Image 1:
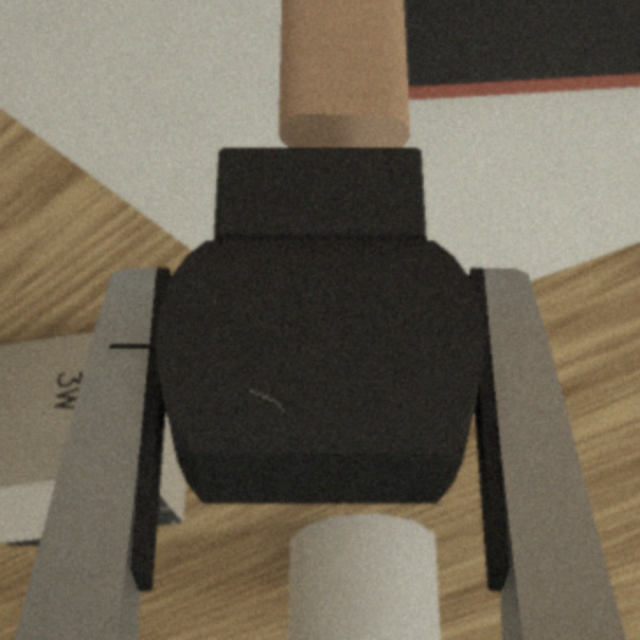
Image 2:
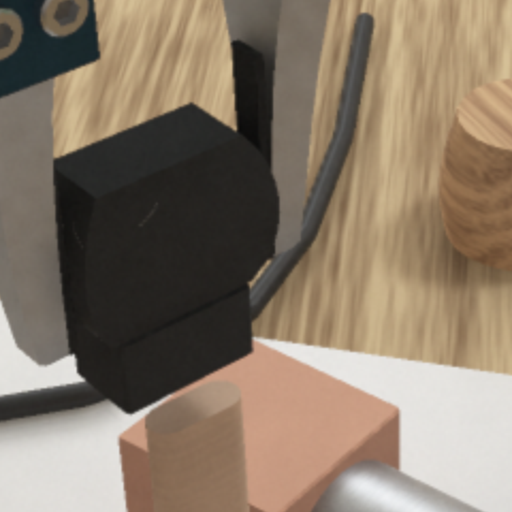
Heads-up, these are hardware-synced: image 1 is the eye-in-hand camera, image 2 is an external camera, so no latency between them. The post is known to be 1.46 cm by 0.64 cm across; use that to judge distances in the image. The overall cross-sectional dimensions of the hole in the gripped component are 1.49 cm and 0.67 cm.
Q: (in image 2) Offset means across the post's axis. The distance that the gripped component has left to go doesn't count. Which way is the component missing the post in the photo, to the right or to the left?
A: It's missing it to the left.
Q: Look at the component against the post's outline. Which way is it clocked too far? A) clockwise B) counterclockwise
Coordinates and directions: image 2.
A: B
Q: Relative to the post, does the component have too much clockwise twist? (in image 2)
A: No.
